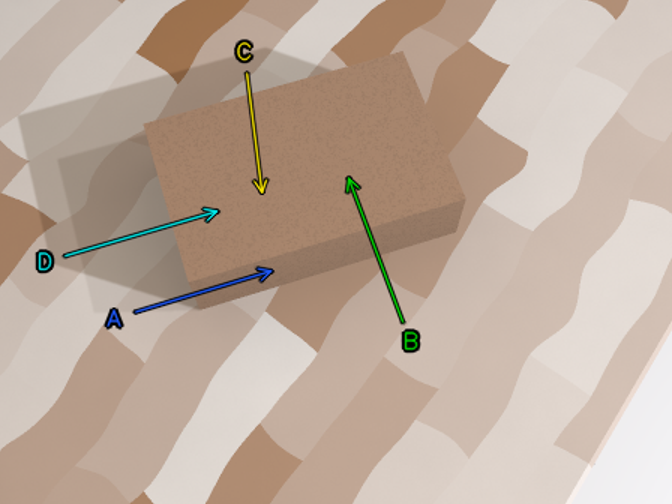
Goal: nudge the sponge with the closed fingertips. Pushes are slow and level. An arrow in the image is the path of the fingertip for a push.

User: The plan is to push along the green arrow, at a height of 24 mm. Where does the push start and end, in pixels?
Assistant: From (402, 322) to (348, 178)

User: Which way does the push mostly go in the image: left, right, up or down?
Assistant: up

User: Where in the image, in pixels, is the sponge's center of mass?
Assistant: (302, 179)

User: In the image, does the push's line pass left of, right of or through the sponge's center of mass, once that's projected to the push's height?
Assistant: Right of it

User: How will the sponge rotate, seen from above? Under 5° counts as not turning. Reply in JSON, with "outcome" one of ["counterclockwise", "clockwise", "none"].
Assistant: {"outcome": "counterclockwise"}
